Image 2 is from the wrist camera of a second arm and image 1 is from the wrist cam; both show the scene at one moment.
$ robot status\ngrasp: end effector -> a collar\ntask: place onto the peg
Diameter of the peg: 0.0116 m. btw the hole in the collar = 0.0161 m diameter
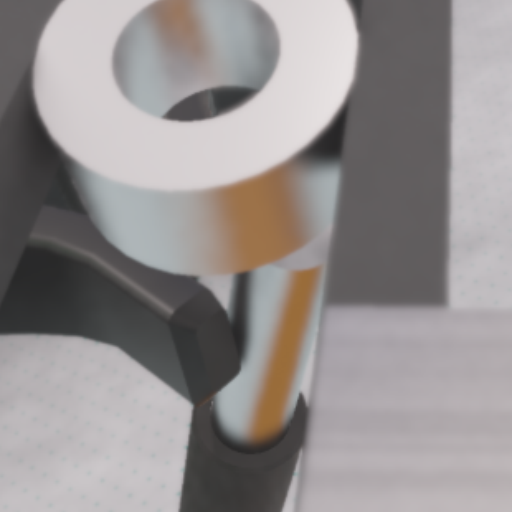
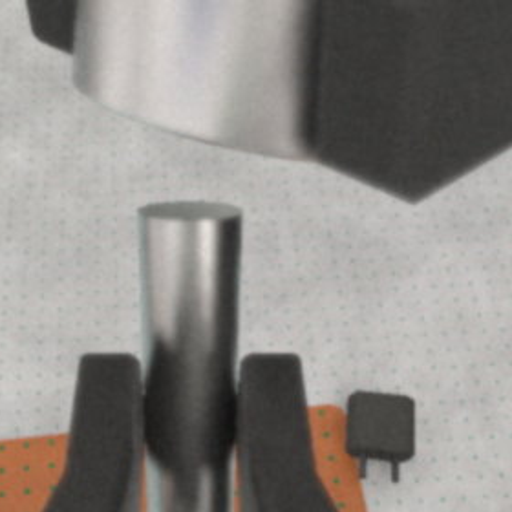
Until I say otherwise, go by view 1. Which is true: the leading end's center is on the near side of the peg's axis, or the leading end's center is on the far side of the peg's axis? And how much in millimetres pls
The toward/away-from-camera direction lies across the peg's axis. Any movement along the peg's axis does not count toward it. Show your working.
View 1: leading end at (222, 147), peg at (293, 224)
View 2: leading end at (237, 112), peg at (190, 210)
Let g be the gap along the axis, d the offset away from view 1's camera, and s the offset to the right in view 1
s ≈ -9.0 mm
In view 1 it looks 6.5 mm out along the axis: 0.54 g + 0.84 d + 0.05 s = 6.5
In view 2 it looks 8.7 mm out along the axis: 0.98 g - 0.11 d + 0.14 s = 8.7
Solving: g = 10.3 mm, d = 1.6 mm
=> 1.6 mm to the far side
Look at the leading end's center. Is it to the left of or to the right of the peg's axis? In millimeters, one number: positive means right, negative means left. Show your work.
Leading end at (222, 147), peg at (293, 224)
Gap along the axis ≈ 10.3 mm
Pushed straight on, it lands at (216, 200)
Its miss has a component of 80.3 px left
Scale that way ≈ 8.96 px/mm
Offset = 80.3 / 8.96 = 9.0 mm
=> -9.0
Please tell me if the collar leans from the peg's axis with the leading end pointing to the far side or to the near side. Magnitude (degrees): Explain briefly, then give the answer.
Leading end at (222, 147)
10 mm back along its center line: (207, 92)
If it were straight, that would be at (230, 89)
The difference has a component of 5.4 px to the near side
At about 7.89 px/mm, that's 5.4 / 7.89 = 0.7 mm
Its back end leans asin(0.7 / 10) = 4° that way, so its leading end points to the far side
=> 4 degrees to the far side
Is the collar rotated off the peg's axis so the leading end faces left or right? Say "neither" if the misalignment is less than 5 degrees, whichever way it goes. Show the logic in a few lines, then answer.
Leading end at (222, 147)
10 mm back along its center line: (207, 92)
If it were straight, that would be at (230, 89)
The difference has a component of 21.6 px left
At about 10.15 px/mm, that's 21.6 / 10.15 = 2.1 mm
Its back end leans asin(2.1 / 10) = 12° that way, so its leading end points right
=> Right
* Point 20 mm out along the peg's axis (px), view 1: (316, 118)
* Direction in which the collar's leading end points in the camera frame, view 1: [0.01, 0.59, 0.81]
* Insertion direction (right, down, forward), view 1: [-0.21, 0.62, 0.76]
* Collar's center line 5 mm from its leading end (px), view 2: (249, 52)
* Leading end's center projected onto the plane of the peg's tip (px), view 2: (234, 225)
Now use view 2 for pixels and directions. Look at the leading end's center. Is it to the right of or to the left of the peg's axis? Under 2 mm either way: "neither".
Right
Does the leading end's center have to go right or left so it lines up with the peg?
Left
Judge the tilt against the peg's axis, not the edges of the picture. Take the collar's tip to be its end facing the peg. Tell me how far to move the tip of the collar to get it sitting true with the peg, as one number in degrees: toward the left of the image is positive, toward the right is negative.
-11°
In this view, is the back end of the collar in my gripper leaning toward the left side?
No
